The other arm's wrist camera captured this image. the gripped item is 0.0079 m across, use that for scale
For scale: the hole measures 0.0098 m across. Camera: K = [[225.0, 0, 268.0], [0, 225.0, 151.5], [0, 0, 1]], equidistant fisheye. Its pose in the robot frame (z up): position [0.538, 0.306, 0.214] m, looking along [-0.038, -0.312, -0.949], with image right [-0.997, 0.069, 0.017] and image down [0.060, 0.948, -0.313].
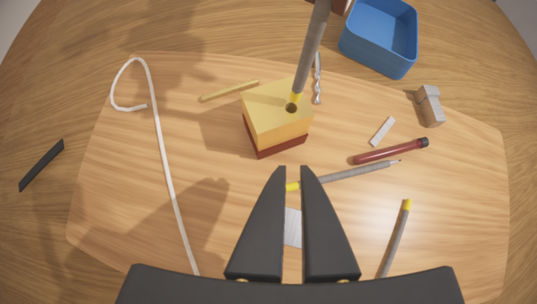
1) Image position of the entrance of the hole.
(291, 107)
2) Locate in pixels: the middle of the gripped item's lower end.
(294, 98)
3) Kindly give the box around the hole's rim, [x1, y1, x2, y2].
[285, 102, 297, 112]
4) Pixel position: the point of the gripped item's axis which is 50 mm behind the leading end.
(308, 55)
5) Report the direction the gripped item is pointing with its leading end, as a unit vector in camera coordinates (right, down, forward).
[-0.06, 0.29, 0.96]
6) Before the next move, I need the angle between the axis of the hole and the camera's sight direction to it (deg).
30.4 deg
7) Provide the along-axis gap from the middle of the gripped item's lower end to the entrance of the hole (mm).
9.1 mm
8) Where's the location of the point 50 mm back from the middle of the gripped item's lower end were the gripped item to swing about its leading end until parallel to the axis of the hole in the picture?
(304, 53)
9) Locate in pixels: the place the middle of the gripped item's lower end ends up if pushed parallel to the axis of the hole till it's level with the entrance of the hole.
(292, 104)
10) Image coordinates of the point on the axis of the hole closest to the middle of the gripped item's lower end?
(292, 101)
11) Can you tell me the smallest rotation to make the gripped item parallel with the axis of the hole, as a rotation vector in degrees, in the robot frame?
[2, 2, 0]
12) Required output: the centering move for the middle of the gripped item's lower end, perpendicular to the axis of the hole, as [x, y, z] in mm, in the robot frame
[1.5, 2.2, 0.0]
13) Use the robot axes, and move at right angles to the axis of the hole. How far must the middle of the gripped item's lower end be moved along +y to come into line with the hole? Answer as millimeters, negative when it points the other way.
2.2
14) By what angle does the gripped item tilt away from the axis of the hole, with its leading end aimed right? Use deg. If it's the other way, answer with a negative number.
-2.6
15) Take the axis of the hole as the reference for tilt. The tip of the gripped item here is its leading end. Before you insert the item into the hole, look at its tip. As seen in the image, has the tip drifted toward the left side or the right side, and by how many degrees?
The left side, 2.6 degrees
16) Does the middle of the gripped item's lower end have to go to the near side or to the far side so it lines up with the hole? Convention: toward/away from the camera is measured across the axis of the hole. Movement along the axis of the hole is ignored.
near side
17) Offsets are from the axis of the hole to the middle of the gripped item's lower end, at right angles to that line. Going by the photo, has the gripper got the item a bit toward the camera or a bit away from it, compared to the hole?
A bit away from the camera, 2.6 mm.
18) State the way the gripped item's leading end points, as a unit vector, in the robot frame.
[0.04, -0.03, -1.00]
